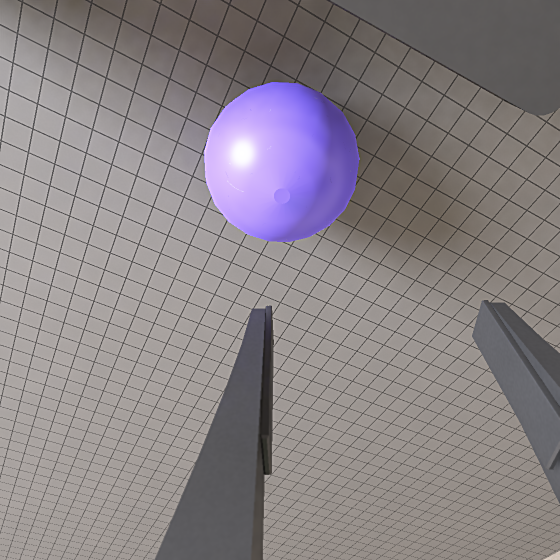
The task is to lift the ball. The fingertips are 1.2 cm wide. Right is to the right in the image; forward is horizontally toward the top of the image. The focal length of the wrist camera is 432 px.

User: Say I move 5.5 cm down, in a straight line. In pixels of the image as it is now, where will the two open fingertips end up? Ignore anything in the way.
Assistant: (274, 229) and (420, 225)

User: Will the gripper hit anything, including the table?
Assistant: Yes

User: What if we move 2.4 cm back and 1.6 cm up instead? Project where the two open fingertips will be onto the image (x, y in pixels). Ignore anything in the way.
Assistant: (273, 429) and (476, 425)

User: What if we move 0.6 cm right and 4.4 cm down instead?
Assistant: (290, 243) and (444, 239)

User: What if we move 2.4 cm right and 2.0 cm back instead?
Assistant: (353, 376) and (539, 372)

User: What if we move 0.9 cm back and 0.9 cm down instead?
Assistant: (273, 325) and (456, 321)

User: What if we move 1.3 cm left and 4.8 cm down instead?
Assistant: (238, 238) and (389, 234)

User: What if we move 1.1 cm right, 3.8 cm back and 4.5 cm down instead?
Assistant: (303, 324) and (437, 320)

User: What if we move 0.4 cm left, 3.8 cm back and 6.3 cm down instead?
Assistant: (265, 298) and (389, 295)
